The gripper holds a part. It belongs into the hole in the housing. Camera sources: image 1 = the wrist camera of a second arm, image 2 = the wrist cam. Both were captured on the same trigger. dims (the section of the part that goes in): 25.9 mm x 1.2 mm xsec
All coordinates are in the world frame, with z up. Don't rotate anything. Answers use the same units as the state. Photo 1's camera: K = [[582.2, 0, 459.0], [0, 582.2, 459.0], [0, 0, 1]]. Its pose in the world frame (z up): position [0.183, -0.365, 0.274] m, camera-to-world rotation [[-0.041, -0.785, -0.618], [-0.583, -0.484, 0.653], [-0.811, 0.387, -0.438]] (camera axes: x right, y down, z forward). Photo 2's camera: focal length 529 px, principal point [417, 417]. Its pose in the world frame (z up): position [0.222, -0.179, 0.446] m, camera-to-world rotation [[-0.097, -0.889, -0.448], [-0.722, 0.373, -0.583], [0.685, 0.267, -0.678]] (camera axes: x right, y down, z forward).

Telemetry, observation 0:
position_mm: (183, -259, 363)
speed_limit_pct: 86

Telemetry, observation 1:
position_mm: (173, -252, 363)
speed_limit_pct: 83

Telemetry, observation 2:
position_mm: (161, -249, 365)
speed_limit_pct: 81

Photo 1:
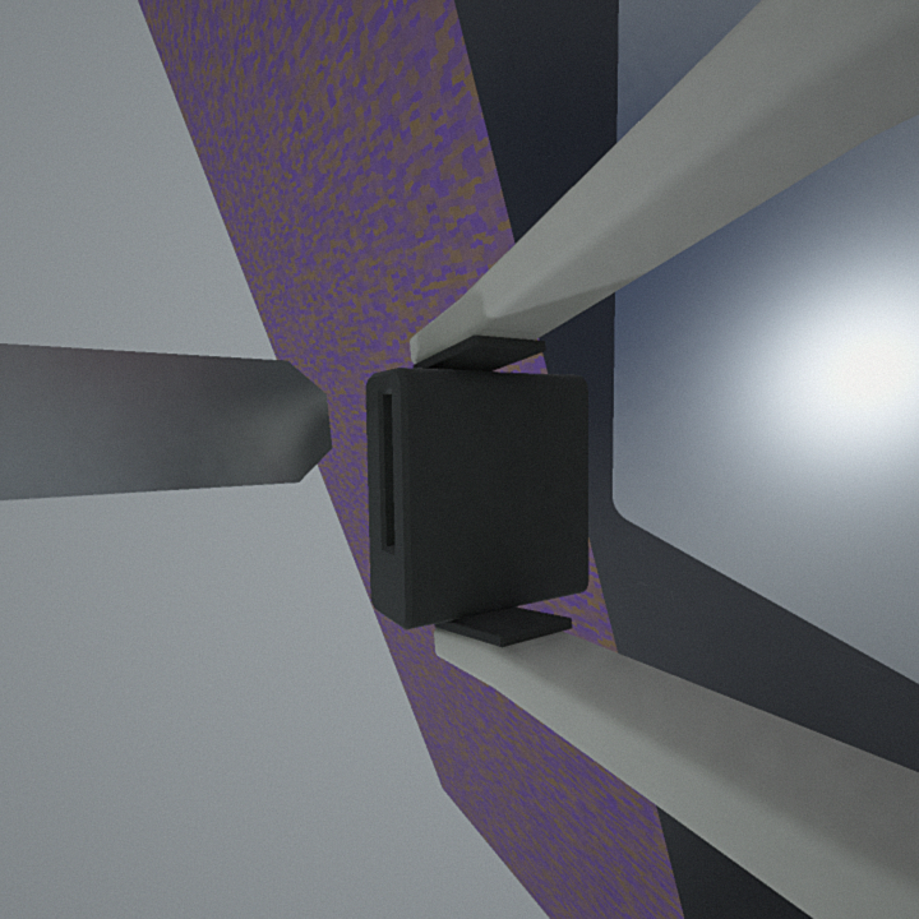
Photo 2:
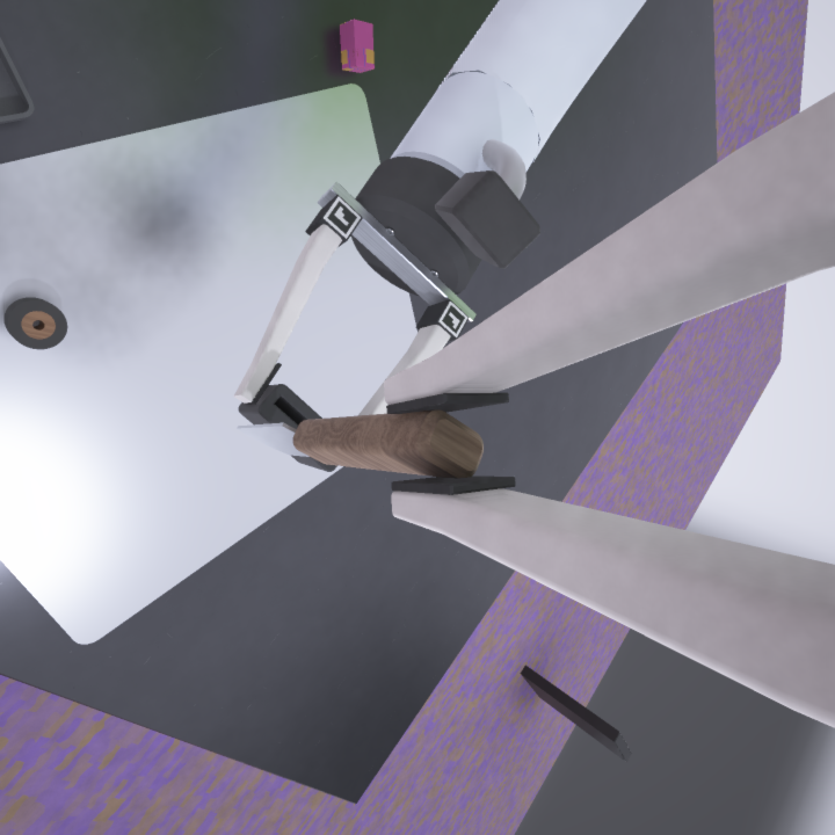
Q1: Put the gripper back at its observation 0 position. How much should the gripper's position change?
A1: (22, -10, -2)
